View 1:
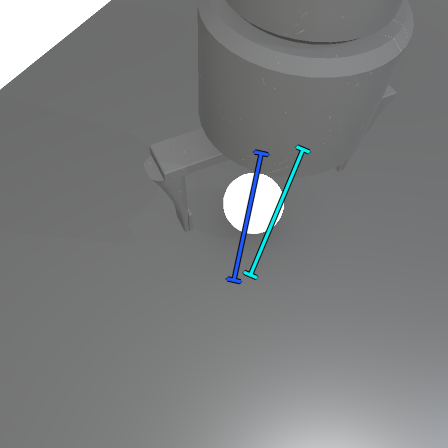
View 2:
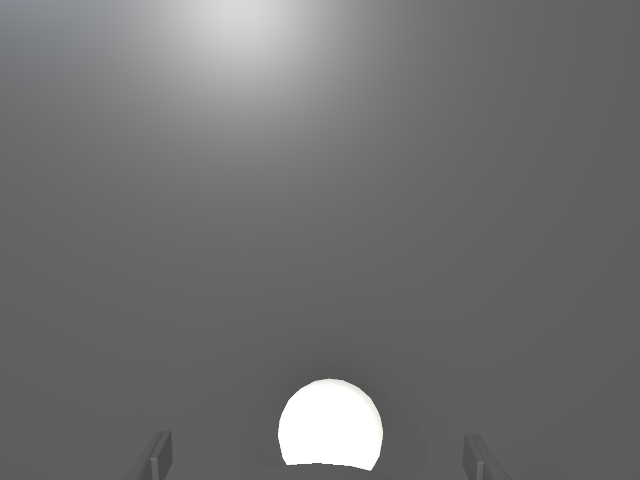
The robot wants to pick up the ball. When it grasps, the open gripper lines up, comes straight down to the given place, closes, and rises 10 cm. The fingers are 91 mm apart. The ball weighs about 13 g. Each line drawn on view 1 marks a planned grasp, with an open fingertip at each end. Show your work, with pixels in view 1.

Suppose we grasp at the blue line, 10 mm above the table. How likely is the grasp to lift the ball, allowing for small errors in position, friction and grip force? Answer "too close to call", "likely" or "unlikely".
Open fingertips: (233, 280) and (261, 153)
Way in: clear.
The fingers overlap it by 25 mm from their tips.
Width at the pads: 34 mm
Once gripped, the pads press on it head-on.
Weight: about 13 g
Center of mass: (253, 203), 2 mm horizontally from the middle of where it's gripped
The pads can hold that.
Answer: likely
